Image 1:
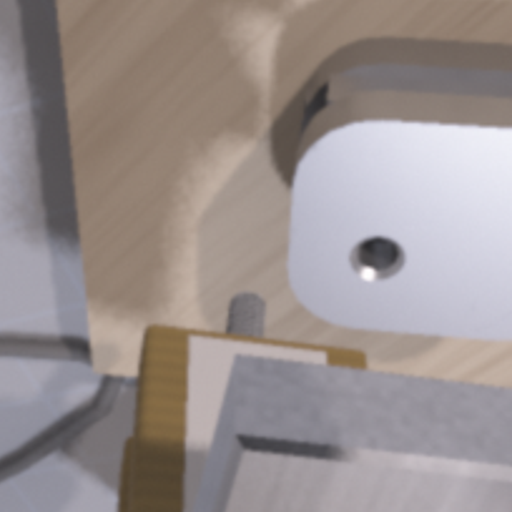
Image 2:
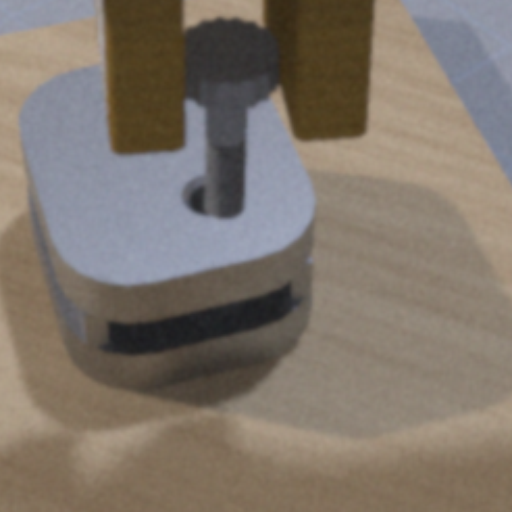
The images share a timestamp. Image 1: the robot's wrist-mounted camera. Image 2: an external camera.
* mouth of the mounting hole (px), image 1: (377, 258)
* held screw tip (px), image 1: (248, 304)
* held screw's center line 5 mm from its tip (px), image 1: (244, 330)
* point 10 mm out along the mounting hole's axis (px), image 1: (375, 304)
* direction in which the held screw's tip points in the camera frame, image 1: [0.11, -0.75, 0.65]
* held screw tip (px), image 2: (224, 206)
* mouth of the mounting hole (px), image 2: (210, 194)
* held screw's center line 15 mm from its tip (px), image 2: (226, 111)
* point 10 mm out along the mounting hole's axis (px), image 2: (209, 140)
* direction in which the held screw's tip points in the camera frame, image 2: [-0.01, 0.77, 0.64]
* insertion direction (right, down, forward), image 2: [0.01, 0.75, 0.67]
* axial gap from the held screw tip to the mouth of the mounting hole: 15.5 mm
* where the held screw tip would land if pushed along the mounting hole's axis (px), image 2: (225, 292)
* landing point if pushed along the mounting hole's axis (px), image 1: (259, 232)

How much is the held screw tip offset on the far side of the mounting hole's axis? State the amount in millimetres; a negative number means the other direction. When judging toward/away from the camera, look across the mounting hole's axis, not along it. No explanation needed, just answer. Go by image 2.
-17.0

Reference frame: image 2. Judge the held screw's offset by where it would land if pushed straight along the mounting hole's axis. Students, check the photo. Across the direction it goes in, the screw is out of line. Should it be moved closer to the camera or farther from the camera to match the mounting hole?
Farther

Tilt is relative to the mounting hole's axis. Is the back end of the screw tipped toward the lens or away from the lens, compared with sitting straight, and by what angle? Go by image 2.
Away from the lens, 2°
